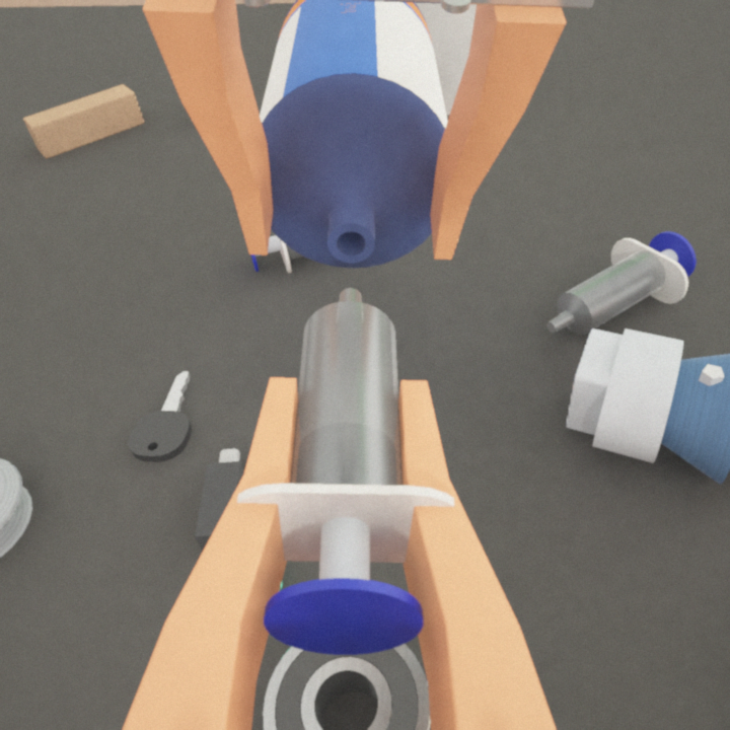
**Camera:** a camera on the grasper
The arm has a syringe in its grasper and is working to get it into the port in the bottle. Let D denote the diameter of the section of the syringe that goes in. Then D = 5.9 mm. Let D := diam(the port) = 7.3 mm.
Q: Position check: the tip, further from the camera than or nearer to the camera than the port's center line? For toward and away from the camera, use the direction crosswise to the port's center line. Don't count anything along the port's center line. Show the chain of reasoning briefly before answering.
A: Tip at (350, 296), port at (351, 243)
Gap along the axis ≈ 24.4 mm
Pushed straight in, it lands at (351, 232)
Its miss has a component of 11.3 px nearer to the camera
Scale that way ≈ 3.41 px/mm
Offset = 11.3 / 3.41 = 3.3 mm
Answer: nearer
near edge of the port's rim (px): (351, 231)
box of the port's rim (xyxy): [336, 231, 365, 255]
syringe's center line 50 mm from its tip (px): (346, 491)
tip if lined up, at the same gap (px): (349, 308)
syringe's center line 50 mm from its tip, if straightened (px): (346, 491)
